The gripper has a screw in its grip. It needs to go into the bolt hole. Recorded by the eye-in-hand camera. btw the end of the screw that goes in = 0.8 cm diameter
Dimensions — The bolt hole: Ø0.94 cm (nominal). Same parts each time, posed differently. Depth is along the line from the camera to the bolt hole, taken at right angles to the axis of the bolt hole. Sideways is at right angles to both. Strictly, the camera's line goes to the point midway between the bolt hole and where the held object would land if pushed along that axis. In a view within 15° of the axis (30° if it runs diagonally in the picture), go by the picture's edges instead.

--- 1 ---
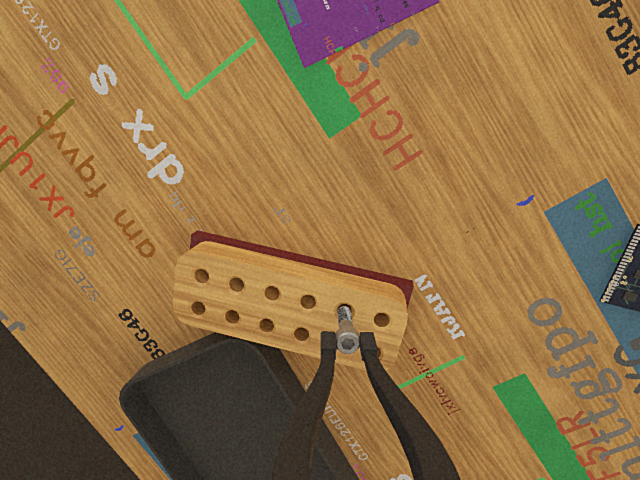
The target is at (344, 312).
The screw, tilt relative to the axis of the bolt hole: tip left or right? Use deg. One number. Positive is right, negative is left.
-8.3
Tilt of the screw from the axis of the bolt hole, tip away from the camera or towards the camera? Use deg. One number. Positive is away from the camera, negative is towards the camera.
1.6
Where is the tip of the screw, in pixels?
(344, 312)

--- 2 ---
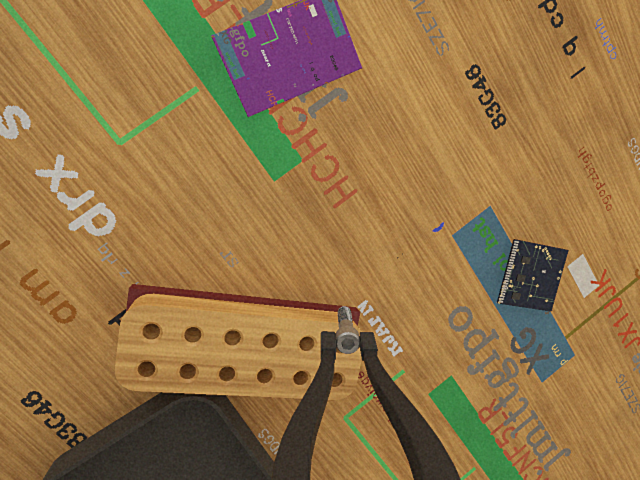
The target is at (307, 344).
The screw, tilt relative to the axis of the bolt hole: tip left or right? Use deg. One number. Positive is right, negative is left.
14.5
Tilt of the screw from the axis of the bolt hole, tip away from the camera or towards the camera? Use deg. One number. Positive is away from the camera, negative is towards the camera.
0.0
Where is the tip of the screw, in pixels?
(344, 312)

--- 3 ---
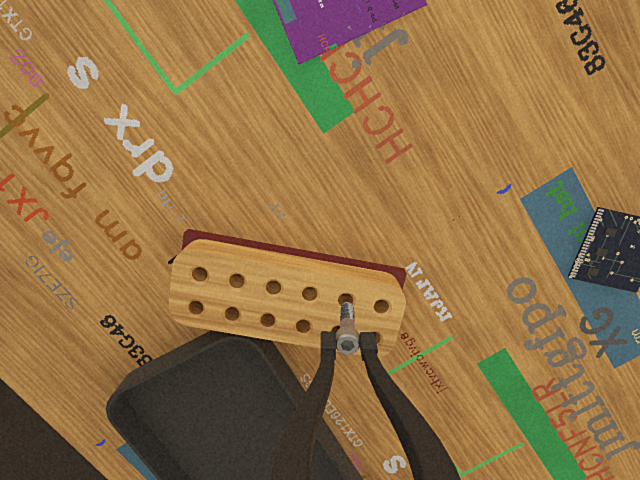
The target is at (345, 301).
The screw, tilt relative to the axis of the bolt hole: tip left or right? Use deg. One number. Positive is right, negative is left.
4.0
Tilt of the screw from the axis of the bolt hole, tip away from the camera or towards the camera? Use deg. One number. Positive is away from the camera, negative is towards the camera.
-5.6
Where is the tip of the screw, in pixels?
(347, 307)

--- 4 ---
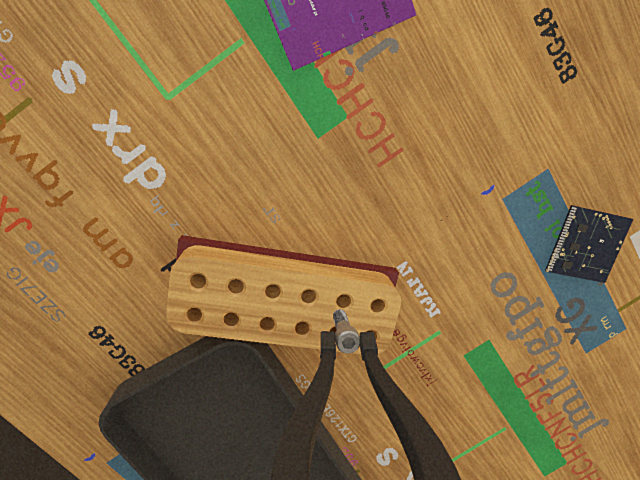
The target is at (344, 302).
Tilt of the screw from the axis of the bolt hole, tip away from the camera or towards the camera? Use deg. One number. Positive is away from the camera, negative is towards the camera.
4.2
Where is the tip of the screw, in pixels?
(339, 315)

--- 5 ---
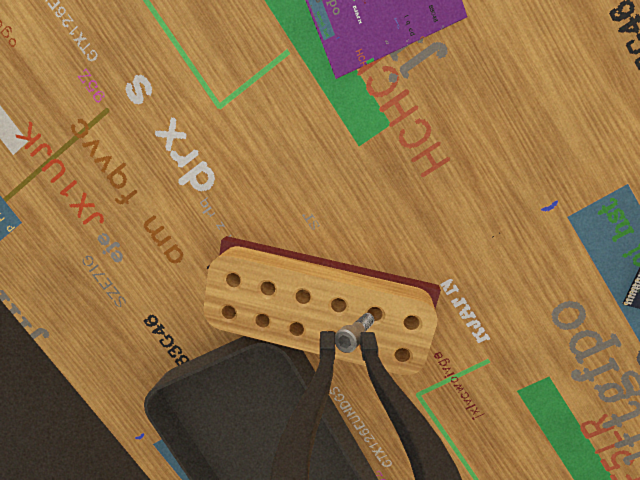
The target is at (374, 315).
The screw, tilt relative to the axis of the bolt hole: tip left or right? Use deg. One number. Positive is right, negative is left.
18.4
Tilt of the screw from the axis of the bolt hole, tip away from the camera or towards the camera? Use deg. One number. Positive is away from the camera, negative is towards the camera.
4.7
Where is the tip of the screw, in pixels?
(368, 319)

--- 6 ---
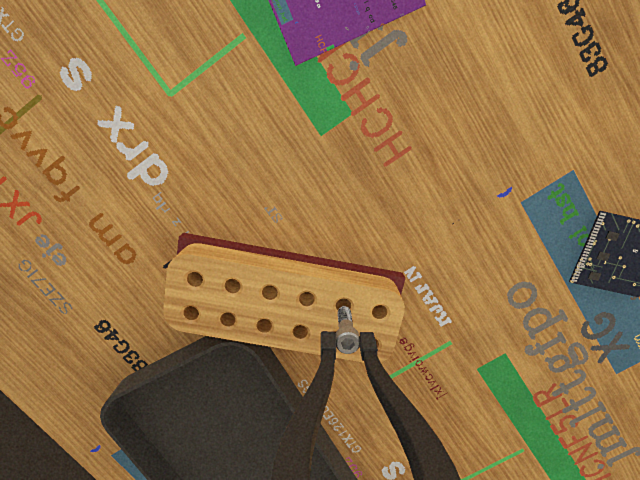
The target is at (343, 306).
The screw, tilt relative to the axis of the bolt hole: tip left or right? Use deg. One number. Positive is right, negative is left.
0.0
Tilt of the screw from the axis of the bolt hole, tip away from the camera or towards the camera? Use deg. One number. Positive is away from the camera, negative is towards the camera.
0.0
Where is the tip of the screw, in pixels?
(344, 312)

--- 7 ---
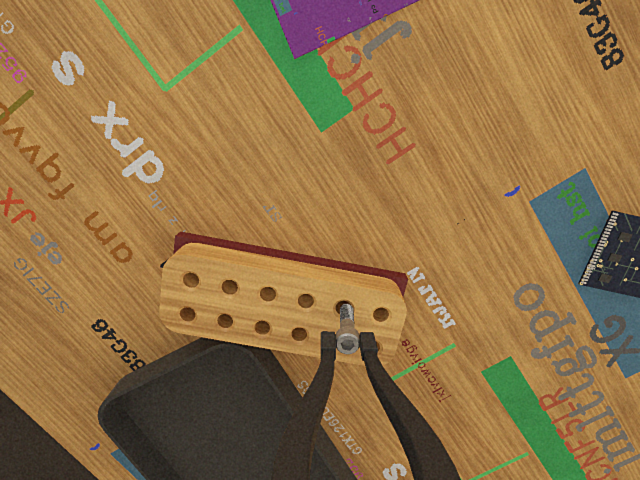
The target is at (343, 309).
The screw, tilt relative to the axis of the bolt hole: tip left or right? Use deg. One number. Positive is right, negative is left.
1.9
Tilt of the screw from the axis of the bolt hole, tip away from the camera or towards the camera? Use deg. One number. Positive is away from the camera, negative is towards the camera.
-2.1
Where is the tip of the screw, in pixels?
(346, 309)

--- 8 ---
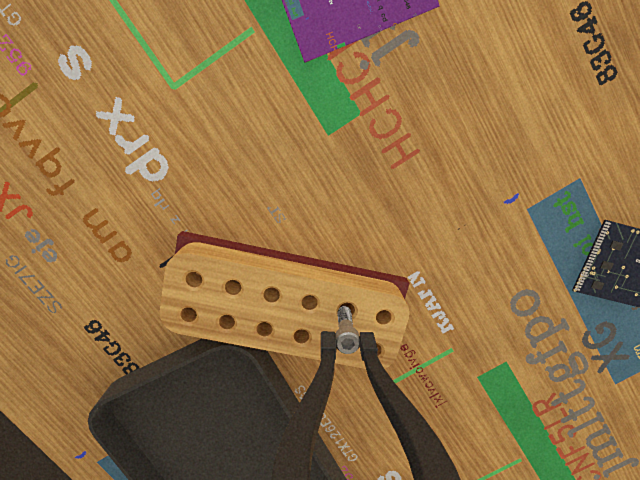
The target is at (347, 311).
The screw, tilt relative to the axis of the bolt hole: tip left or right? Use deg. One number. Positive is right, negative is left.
1.4
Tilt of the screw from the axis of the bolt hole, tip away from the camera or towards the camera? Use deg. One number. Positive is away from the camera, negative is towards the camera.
-0.4
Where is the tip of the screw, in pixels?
(344, 312)
